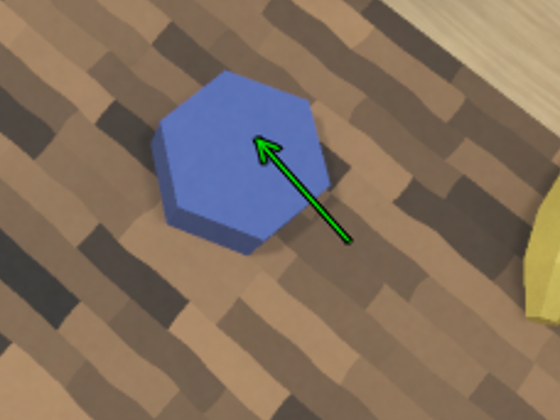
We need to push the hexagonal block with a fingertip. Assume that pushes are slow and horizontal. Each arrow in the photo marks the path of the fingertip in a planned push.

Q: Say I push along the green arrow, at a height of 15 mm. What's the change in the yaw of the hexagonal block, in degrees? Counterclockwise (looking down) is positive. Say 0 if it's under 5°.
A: 37
